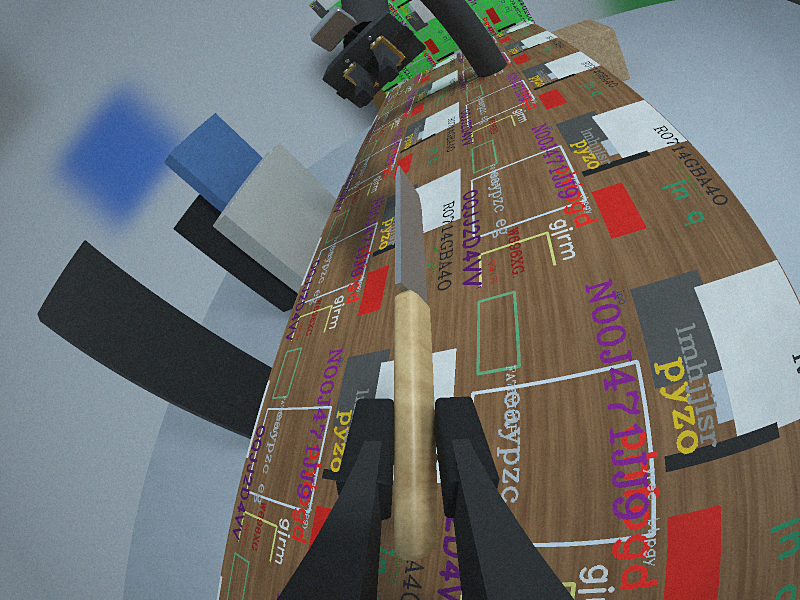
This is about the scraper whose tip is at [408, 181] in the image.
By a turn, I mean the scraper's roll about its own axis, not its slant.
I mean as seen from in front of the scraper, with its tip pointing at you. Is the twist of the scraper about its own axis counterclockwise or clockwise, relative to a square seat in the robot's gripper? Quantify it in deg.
26° clockwise
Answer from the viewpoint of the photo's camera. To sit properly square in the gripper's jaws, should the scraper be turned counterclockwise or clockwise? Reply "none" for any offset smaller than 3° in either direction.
clockwise
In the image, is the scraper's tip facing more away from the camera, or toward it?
away
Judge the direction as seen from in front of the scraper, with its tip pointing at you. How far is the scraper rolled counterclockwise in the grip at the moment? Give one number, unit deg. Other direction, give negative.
-26
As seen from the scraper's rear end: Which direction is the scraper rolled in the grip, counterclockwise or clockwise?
counterclockwise
